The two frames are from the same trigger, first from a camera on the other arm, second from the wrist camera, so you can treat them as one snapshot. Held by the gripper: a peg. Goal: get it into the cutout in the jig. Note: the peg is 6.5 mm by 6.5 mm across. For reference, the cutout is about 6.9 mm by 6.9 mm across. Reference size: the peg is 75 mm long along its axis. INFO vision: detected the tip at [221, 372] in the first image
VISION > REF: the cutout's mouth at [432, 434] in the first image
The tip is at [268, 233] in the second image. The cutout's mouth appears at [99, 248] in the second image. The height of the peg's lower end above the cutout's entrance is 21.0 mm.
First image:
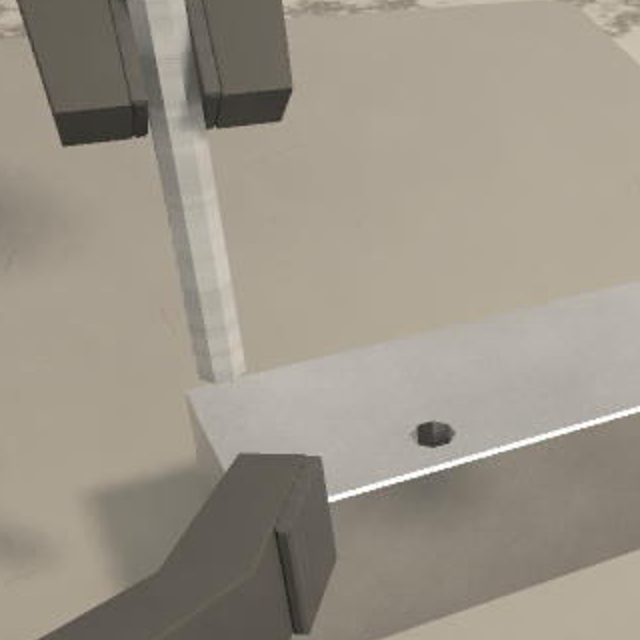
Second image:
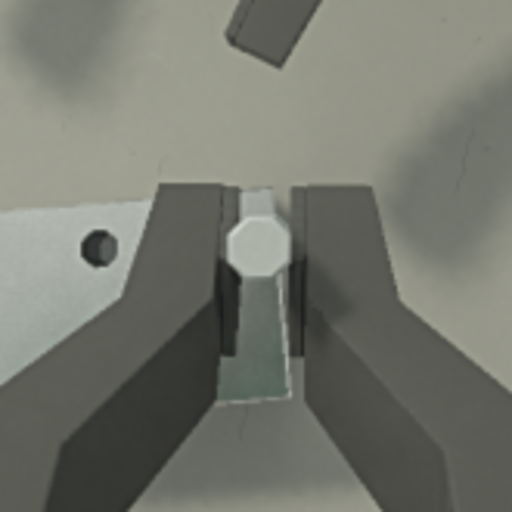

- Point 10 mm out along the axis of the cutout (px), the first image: [430, 384]
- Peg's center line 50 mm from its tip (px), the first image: [159, 25]
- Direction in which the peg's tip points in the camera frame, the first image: [-0.02, 0.83, 0.55]
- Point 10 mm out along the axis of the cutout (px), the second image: [90, 247]
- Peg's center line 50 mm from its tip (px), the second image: [263, 241]
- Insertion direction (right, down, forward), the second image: [0.02, 0.10, 0.99]
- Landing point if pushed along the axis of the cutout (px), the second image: [270, 236]
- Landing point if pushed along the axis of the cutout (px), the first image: [240, 485]
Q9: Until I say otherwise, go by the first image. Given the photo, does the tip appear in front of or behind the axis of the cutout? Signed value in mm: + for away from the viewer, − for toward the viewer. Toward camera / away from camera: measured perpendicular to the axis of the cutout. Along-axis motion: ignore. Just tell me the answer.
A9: -8
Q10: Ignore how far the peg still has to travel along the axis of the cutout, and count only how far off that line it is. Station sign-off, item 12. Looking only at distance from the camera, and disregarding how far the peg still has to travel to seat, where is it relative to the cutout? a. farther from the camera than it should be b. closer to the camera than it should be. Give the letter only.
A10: b
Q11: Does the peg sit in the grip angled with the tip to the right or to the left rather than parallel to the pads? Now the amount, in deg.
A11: 0 degrees
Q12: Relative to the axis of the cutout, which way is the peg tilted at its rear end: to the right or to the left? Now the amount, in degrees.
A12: Left, 1 degree
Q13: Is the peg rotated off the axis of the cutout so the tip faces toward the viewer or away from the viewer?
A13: Toward
